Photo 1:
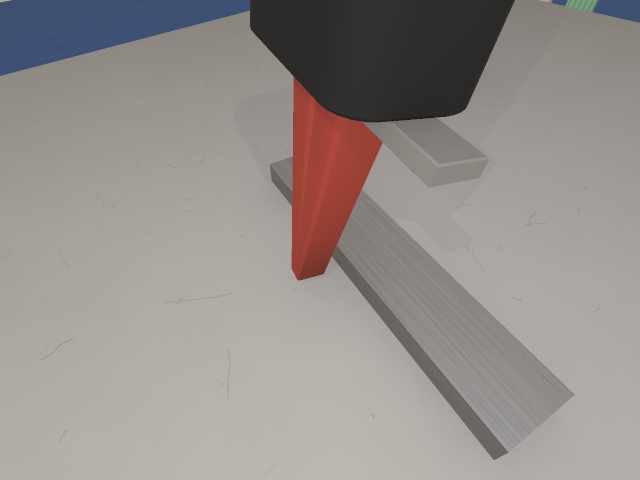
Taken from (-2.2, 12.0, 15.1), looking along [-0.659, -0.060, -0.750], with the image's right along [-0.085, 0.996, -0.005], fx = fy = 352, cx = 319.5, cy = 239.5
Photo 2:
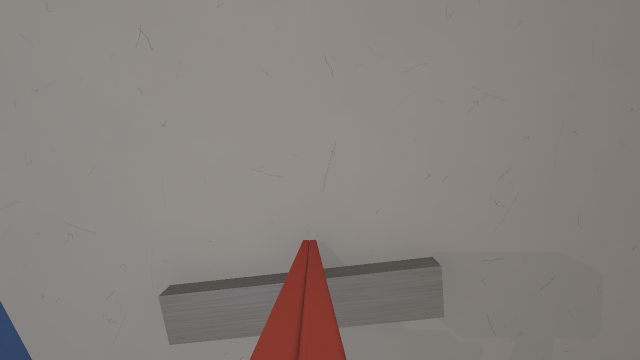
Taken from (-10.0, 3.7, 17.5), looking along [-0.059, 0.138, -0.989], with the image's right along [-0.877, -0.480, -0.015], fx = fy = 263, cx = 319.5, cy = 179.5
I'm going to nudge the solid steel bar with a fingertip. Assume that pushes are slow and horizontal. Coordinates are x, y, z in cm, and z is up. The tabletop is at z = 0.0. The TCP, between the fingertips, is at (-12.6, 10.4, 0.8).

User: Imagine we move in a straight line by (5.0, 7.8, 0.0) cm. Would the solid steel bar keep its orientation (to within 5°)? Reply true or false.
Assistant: false
